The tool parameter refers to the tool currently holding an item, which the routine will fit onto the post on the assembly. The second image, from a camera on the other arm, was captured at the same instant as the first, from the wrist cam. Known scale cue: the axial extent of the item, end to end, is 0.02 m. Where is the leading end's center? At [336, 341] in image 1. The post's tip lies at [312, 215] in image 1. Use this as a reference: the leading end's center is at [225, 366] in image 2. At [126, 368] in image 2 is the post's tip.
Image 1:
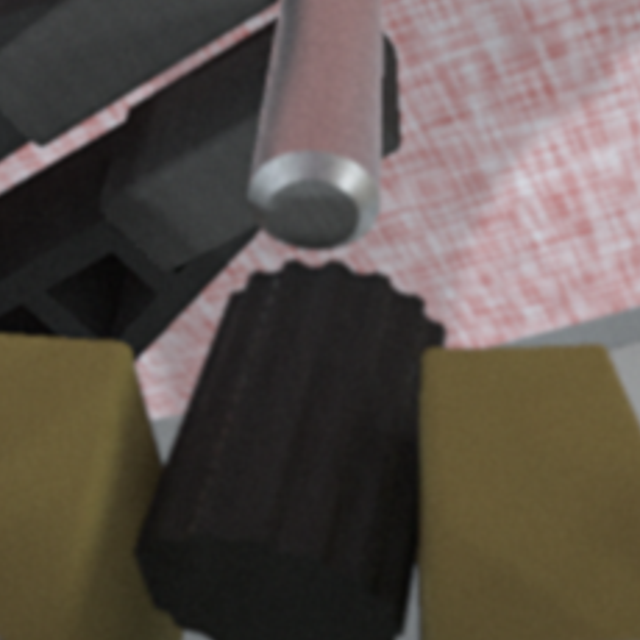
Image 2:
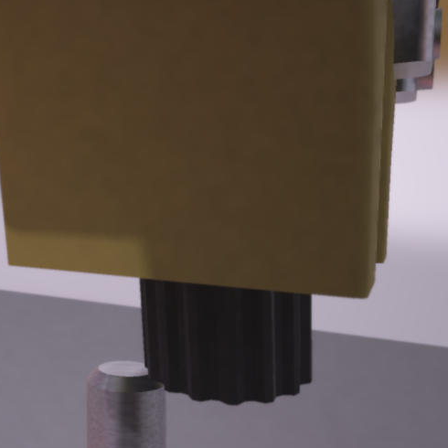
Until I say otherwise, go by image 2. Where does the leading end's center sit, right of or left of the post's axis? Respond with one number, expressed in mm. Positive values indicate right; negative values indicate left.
9.5

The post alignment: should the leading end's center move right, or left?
left

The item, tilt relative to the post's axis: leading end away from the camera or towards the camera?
away

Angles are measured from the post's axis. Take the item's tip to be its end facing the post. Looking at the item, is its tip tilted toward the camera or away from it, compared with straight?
away

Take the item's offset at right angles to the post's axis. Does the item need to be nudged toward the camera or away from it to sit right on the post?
Away from it

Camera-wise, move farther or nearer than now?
Farther

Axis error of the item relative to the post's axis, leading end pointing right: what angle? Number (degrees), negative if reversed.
3

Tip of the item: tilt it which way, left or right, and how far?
3° to the left
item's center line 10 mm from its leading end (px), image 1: [302, 464]
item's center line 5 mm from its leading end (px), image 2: [223, 316]
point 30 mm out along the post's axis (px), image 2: [125, 75]
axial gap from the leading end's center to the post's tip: 1.4 mm
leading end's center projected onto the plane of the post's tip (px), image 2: [225, 381]
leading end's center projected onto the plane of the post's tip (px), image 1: [336, 326]
